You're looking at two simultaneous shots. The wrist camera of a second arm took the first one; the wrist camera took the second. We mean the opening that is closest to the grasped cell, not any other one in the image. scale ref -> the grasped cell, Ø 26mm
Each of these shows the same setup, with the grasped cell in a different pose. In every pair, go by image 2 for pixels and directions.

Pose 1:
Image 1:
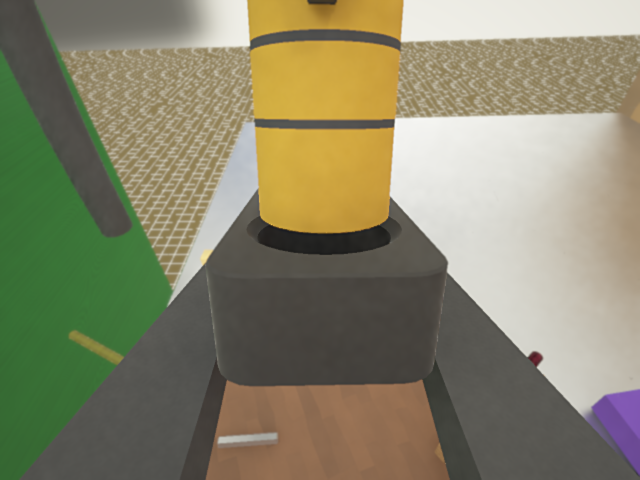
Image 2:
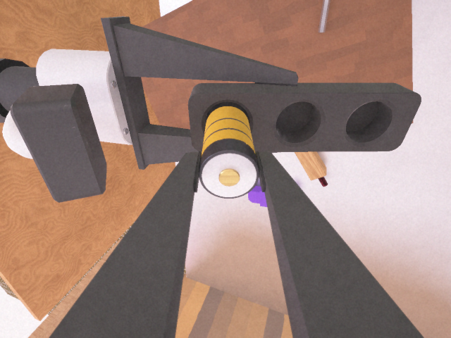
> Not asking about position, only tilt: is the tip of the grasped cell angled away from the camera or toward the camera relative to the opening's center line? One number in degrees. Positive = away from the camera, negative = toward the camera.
0
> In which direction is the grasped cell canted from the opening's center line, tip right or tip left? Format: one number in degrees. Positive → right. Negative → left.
0
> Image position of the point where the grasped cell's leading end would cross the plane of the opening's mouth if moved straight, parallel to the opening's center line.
(227, 125)
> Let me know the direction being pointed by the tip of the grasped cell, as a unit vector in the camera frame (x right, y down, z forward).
[-0.01, -0.56, 0.83]

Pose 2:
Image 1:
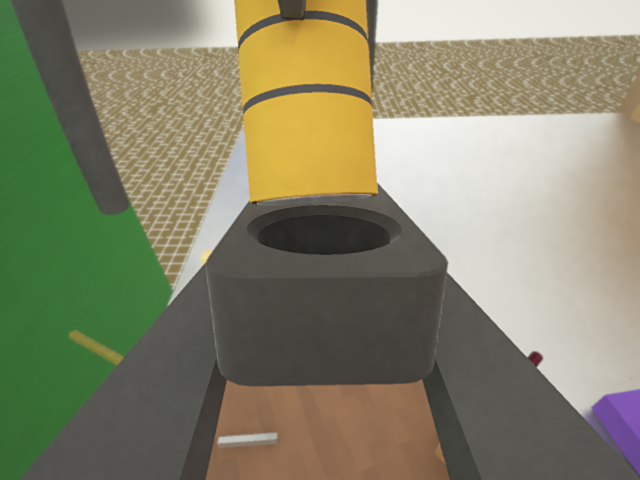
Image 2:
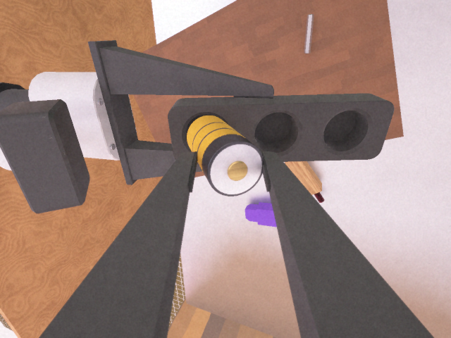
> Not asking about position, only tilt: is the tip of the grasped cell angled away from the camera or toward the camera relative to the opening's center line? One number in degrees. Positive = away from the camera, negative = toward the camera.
8
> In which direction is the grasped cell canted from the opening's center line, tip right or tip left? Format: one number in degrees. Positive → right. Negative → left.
-17
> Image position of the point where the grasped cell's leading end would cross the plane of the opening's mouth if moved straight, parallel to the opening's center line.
(208, 133)
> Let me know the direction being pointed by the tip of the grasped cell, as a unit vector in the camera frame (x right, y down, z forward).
[-0.32, -0.39, 0.86]

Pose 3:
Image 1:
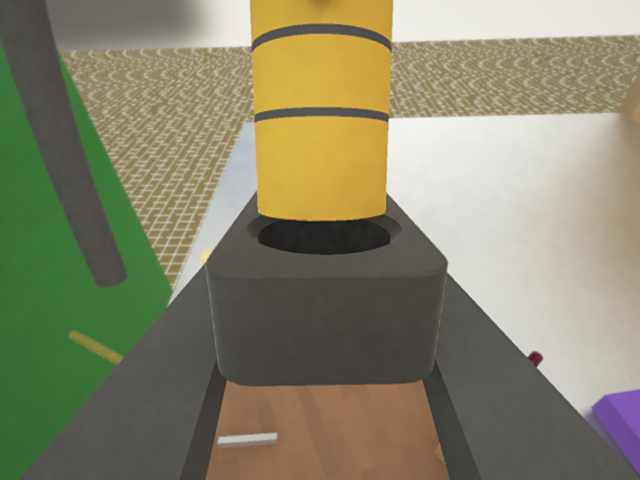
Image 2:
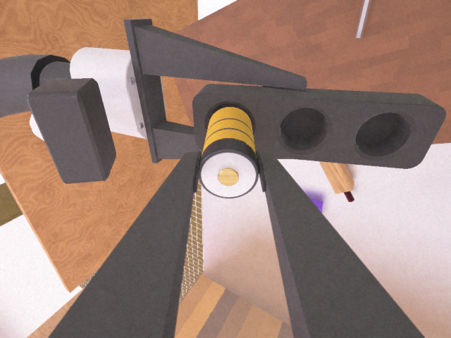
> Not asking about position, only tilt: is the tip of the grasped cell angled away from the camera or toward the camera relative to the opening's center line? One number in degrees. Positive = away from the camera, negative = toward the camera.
3
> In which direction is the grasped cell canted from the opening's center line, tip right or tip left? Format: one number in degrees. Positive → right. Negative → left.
-8
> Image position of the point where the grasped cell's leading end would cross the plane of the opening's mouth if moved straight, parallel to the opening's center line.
(230, 125)
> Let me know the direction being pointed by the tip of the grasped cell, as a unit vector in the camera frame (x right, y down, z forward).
[0.02, -0.55, 0.83]

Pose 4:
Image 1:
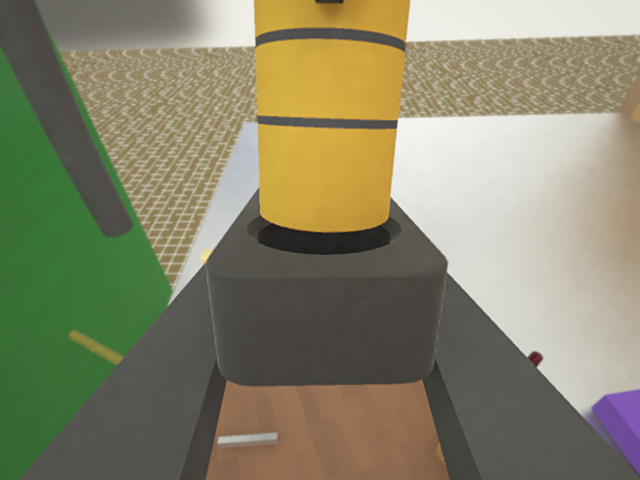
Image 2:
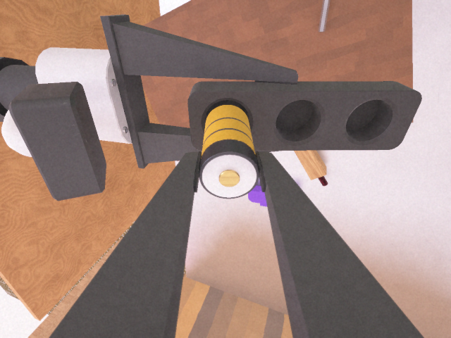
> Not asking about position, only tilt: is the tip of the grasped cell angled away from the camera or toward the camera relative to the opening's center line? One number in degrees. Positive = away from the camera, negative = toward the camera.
-2
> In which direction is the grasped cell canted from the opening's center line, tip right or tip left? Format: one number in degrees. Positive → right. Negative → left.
0
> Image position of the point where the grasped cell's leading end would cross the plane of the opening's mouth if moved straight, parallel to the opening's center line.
(227, 123)
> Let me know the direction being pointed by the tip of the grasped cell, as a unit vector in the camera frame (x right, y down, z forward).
[-0.02, -0.59, 0.81]
